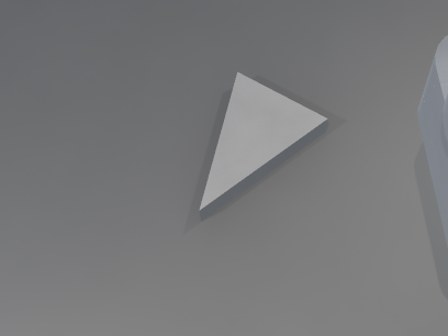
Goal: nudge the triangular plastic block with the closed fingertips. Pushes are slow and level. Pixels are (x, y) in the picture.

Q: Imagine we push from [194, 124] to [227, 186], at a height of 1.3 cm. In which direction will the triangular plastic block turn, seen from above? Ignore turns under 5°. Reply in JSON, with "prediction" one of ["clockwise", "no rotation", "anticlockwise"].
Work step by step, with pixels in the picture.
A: In the picture, it goes mostly down.
The center of mass is at [256, 137].
The push's line passes left of the center of mass.
Pushing down, left of the center of mass, turns it counterclockwise.
Answer: {"prediction": "anticlockwise"}
